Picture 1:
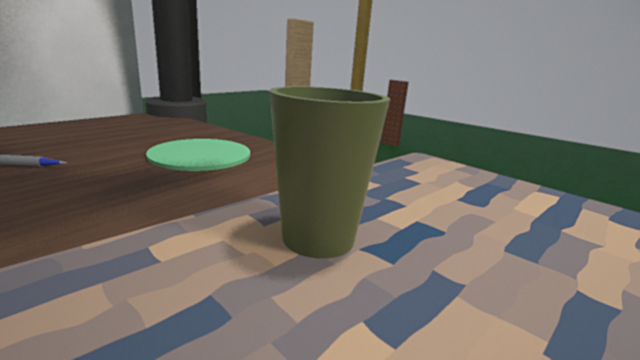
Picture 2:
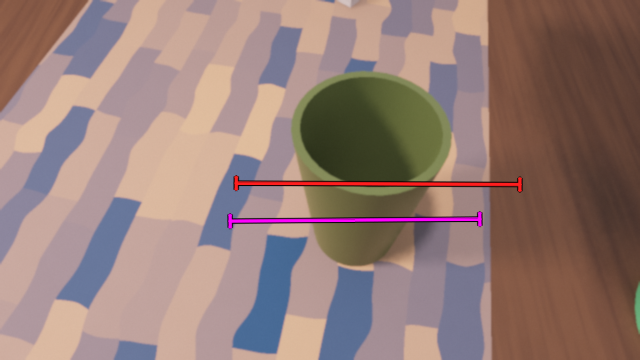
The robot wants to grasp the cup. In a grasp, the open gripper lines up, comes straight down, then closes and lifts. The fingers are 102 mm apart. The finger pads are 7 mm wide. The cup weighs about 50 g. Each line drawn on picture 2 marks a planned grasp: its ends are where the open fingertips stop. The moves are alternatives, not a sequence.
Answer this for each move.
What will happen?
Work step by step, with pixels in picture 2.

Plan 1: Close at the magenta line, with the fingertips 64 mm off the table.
Open fingertips: (230, 221) and (479, 219)
Way in: clear.
The fingers overlap it by 24 mm from their tips.
They meet a corner or a slope.
That's too steep for friction to hold.
Answer: It slips out as the fingers close.

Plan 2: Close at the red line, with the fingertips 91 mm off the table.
Open fingertips: (236, 183) and (519, 184)
Way in: clear.
Between the pads: nothing. They close 2 mm short of it.
Answer: The fingers miss it, and close on air.
